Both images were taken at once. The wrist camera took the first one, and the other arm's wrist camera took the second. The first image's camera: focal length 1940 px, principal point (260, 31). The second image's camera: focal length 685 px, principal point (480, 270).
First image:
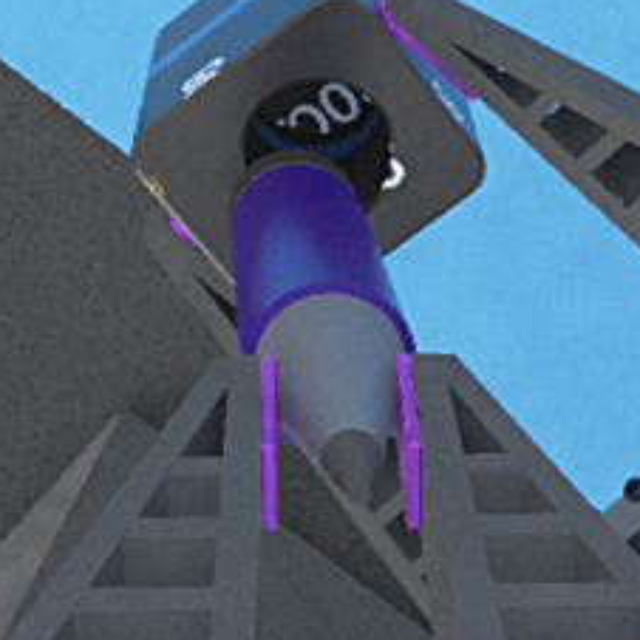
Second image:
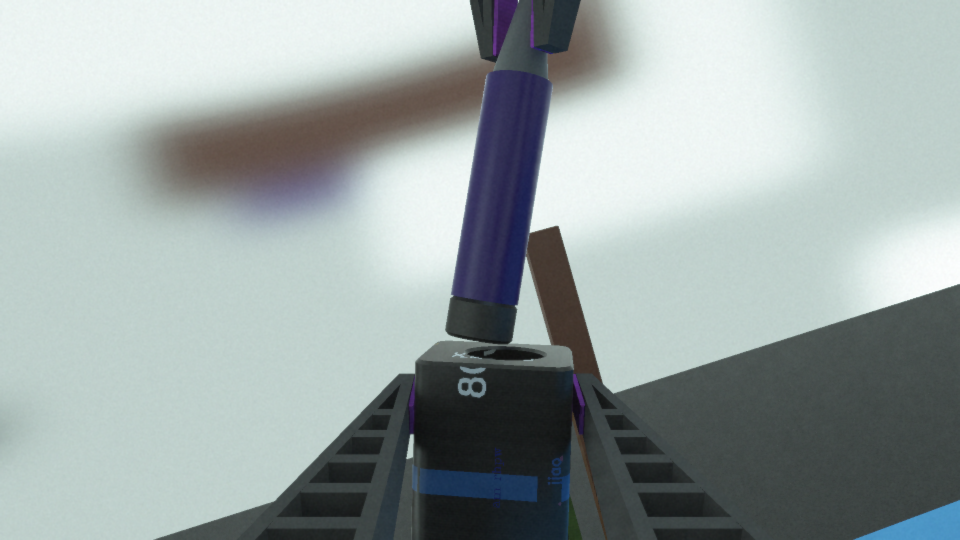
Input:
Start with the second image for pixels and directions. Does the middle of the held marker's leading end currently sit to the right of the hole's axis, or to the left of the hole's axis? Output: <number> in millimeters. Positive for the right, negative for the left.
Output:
-8

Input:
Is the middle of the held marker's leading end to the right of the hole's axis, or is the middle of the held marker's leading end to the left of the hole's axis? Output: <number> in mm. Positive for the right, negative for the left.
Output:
-8

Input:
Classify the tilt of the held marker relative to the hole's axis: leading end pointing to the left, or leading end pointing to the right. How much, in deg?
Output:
Left, 7 deg

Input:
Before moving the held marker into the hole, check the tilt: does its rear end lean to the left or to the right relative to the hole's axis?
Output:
Right

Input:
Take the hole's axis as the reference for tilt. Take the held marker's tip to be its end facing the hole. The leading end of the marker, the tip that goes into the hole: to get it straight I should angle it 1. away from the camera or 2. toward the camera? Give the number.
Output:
1

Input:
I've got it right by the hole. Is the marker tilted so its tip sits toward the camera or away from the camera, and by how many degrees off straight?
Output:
Tip toward the camera, 4°

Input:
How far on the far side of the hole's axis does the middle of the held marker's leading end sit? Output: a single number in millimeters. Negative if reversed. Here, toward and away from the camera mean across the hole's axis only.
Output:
-3

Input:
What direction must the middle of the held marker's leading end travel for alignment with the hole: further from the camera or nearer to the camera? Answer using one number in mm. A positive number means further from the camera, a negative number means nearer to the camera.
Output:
3
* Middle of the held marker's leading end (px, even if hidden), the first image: (293, 212)
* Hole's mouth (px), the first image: (318, 154)
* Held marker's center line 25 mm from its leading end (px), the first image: (303, 255)
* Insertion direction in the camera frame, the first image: [0.01, -0.27, 0.96]
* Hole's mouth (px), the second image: (505, 352)
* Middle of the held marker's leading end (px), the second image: (478, 339)
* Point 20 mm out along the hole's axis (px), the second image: (507, 282)
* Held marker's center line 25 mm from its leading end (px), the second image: (492, 250)
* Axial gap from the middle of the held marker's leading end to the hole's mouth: 4 mm
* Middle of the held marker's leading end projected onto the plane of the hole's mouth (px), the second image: (477, 353)
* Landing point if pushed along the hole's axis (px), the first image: (293, 202)

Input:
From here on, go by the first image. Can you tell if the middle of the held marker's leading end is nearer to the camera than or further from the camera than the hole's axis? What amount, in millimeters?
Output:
Further, 7 mm

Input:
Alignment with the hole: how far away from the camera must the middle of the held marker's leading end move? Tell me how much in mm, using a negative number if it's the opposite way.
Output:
-7

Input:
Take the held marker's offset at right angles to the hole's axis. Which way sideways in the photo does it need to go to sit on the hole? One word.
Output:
right

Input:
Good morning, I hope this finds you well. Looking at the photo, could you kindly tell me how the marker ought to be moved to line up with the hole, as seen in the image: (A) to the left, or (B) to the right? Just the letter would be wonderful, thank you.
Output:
B

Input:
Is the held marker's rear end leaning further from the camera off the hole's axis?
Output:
No

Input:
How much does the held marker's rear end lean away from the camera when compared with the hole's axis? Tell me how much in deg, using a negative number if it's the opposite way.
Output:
-8
